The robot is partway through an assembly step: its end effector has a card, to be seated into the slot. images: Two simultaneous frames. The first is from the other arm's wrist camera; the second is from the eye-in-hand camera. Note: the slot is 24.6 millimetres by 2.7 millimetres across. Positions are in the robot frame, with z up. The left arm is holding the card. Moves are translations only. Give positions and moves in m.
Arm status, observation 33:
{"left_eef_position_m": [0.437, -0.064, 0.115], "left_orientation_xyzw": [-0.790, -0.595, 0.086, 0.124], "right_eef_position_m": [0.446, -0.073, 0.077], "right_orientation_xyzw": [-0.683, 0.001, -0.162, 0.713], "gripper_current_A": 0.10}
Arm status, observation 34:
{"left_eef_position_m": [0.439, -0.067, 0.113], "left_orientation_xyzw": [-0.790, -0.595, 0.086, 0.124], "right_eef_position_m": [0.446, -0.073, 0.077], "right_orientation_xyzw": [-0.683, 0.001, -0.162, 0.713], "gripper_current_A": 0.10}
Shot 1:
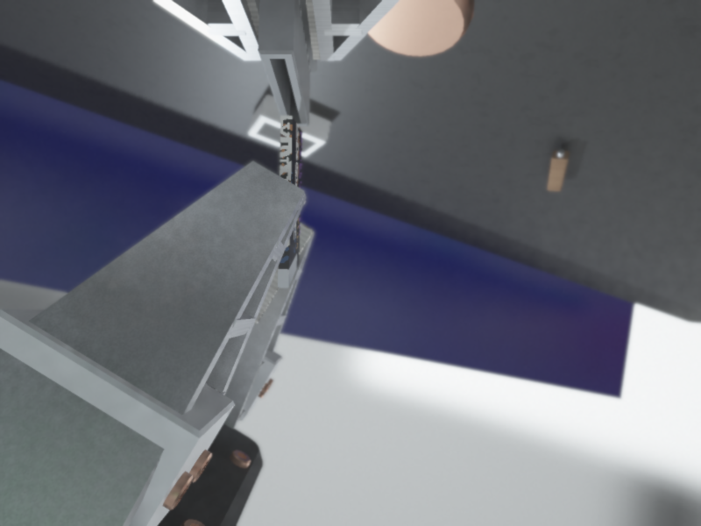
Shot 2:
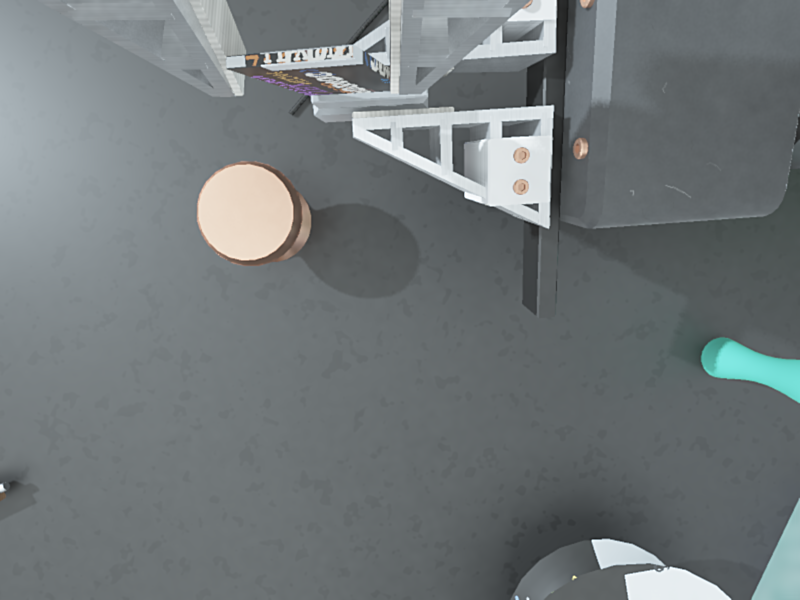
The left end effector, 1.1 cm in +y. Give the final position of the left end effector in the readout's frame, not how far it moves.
[0.439, -0.056, 0.113]
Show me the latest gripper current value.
0.10 A
